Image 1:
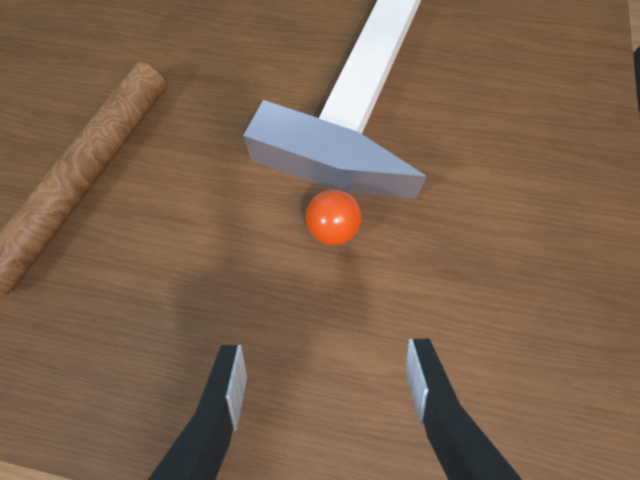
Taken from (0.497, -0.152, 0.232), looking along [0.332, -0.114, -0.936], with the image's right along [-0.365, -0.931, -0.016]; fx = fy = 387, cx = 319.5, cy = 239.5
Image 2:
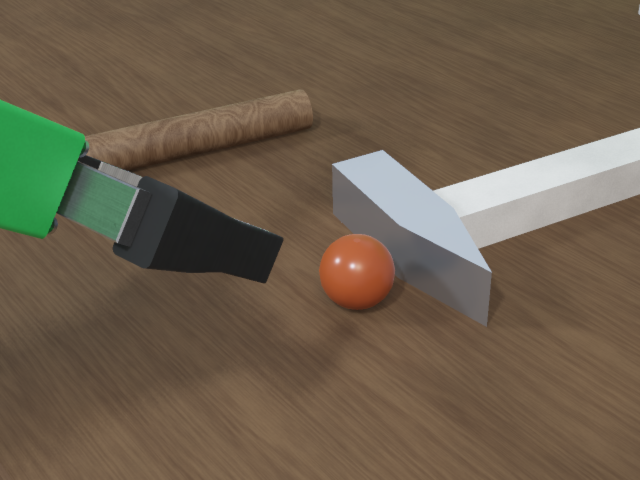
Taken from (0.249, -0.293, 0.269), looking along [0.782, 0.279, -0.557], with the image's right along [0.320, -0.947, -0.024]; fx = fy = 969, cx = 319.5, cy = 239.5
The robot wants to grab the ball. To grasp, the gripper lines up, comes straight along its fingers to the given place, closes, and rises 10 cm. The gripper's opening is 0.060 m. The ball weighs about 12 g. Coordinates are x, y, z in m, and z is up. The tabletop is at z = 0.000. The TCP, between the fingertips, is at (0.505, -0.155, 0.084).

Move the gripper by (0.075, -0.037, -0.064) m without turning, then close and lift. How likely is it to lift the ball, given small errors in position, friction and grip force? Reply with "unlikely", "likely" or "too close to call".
likely

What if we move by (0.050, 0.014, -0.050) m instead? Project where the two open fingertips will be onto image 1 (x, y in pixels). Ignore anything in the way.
(210, 284) and (323, 280)

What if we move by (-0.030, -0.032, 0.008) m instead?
(359, 410) and (539, 404)
